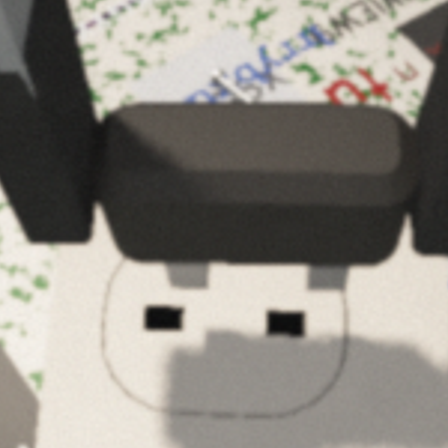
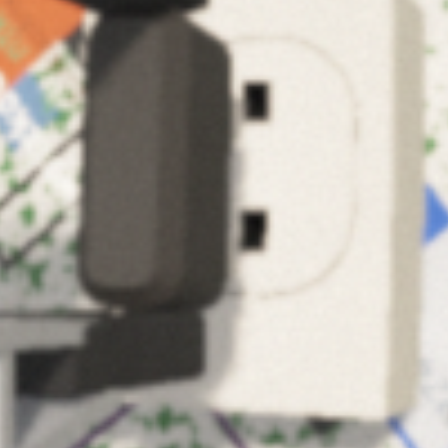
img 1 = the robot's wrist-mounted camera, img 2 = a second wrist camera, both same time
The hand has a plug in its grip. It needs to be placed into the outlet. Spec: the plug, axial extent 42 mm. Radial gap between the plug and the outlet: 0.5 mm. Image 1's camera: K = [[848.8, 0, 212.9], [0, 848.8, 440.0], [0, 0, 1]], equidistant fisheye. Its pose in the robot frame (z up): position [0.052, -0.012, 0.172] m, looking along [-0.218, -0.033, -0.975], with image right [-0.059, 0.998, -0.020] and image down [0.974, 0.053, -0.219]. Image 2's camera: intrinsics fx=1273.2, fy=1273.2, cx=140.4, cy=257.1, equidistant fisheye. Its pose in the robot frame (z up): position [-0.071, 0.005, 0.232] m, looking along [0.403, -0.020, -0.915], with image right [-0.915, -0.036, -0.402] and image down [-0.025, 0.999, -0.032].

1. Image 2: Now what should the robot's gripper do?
Tilt the plug's rear end 3° down in the image, pivoting on its leading end. Move the plug 4.9 mm up in the image and 2.7 mm farther from the camera. Then push it straight in.
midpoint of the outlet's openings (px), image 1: [224, 320]
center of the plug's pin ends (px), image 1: [258, 279]
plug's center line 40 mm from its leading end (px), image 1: [253, 144]
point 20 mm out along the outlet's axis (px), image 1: [223, 275]
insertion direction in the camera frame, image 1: [0.02, 0.22, 0.98]
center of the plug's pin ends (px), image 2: [230, 190]
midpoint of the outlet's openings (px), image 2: [255, 165]
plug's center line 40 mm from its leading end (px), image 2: [128, 151]
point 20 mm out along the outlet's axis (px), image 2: [213, 152]
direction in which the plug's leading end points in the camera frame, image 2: [0.39, 0.07, 0.92]
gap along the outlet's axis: 15.8 mm
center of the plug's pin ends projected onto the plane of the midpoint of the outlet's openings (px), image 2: [262, 197]
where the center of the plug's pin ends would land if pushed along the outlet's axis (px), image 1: [255, 314]
